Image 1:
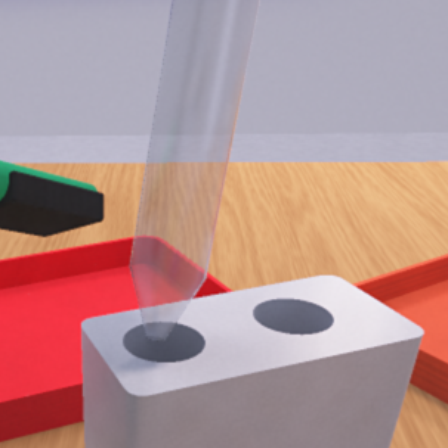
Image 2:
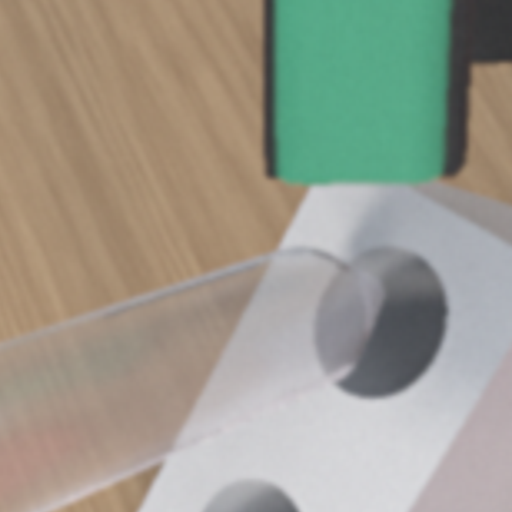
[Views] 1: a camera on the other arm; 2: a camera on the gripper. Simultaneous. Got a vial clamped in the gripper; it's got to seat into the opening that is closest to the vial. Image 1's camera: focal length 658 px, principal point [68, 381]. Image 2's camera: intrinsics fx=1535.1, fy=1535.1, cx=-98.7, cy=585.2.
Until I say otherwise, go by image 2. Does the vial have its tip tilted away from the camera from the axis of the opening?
yes
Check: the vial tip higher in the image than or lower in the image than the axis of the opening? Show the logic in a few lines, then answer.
Tip at [368, 292], opening at [378, 323]
Gap along the axis ≈ 2.4 mm
Pushed straight in, it lands at [379, 294]
Its miss has a component of 28.2 px up in the image
Scale that way ≈ 8.06 px/mm
Offset = 28.2 / 8.06 = 3.5 mm
So: higher
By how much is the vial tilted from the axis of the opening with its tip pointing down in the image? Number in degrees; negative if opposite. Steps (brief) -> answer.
Tip at [368, 292]
50 mm back along its center line: [128, 386]
If it were straight, that would be at [99, 234]
The difference has a component of 142.5 px down in the image
At about 9.64 px/mm, that's 142.5 / 9.64 = 14.8 mm
Its back end leans asin(14.8 / 50) = 17° that way, so its tip points up in the image
So: -17
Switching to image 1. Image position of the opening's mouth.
[163, 341]
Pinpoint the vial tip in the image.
[155, 338]
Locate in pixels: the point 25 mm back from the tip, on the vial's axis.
[175, 229]
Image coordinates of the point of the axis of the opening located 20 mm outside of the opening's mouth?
[167, 262]
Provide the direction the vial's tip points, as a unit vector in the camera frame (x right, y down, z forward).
[-0.13, 0.95, 0.30]
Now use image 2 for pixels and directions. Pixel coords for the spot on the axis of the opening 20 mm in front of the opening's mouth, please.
[283, 305]
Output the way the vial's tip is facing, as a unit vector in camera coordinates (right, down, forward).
[0.70, -0.32, 0.63]
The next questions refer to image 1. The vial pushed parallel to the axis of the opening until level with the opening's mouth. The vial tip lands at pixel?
[155, 347]
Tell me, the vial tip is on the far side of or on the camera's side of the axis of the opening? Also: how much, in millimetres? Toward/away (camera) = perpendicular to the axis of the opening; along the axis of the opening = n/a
3.1 mm to the camera's side
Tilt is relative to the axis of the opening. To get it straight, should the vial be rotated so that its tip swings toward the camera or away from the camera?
Away from the camera
